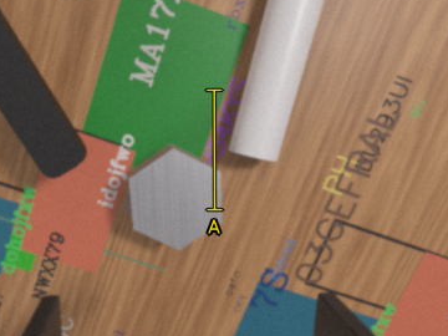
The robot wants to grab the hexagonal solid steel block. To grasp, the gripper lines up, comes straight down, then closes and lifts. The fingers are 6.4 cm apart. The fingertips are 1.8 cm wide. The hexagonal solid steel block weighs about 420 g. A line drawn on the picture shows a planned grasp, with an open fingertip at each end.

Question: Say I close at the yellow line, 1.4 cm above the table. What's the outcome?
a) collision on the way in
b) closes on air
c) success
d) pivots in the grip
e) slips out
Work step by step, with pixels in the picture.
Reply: Open fingertips: [214, 90] and [214, 209]
Way in: a finger hits the hexagonal solid steel block at [203, 218].
Answer: a
